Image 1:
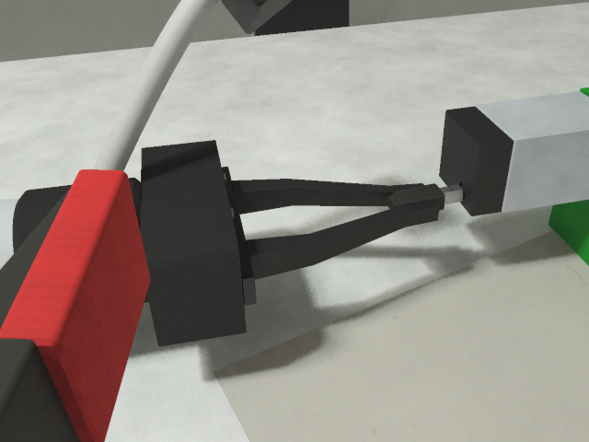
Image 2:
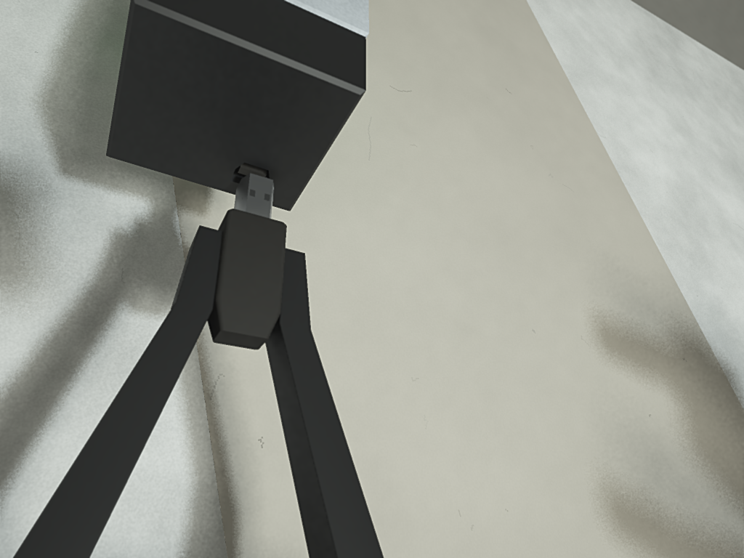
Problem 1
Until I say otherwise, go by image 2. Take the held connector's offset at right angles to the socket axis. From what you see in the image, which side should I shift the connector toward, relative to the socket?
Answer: The left

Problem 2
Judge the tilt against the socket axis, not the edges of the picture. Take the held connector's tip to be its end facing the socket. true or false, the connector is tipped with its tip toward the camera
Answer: true
